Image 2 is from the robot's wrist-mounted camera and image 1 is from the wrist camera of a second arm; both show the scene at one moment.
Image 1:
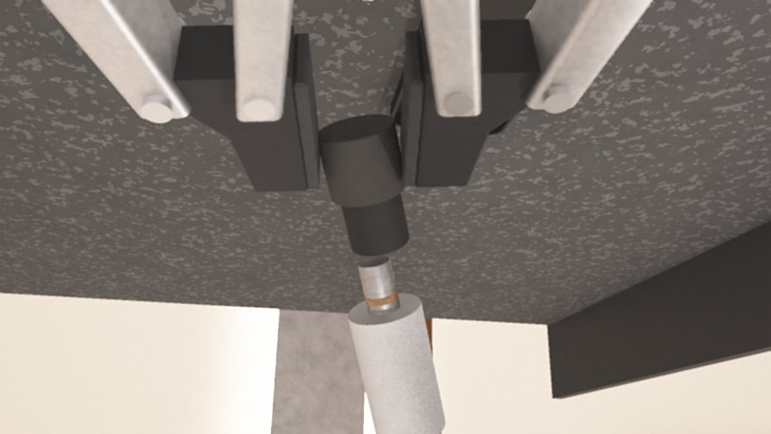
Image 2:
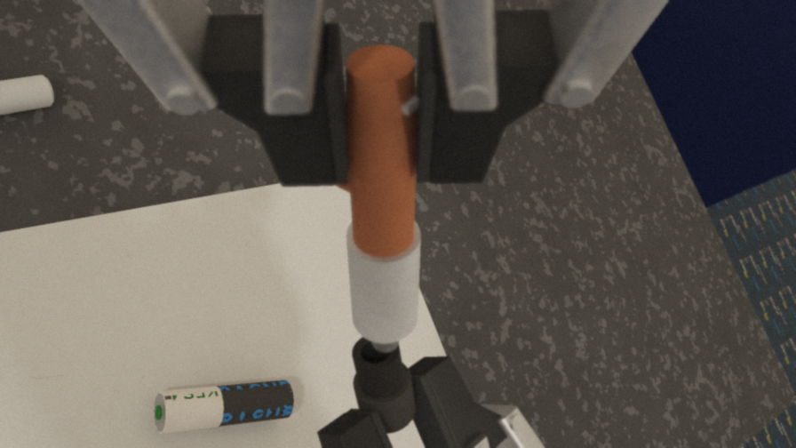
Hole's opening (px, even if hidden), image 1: [380, 241]
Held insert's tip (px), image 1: [373, 261]
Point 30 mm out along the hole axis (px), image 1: [406, 362]
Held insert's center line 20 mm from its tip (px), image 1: [393, 352]
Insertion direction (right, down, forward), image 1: [-0.19, -0.89, -0.41]
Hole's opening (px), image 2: [375, 350]
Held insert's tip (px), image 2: [385, 341]
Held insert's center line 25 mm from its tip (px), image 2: [384, 274]
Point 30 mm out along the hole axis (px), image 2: [356, 259]
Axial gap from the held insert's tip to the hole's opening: 3.1 mm
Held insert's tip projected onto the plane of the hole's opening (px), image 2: [387, 349]
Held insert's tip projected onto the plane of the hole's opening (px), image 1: [370, 248]

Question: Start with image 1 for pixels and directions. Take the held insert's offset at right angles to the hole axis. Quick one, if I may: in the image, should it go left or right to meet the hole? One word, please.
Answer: right

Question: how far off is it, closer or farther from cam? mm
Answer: closer, 1.9 mm

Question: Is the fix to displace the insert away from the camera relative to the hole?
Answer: Yes

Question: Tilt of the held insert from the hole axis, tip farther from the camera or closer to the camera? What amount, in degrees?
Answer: 10° farther
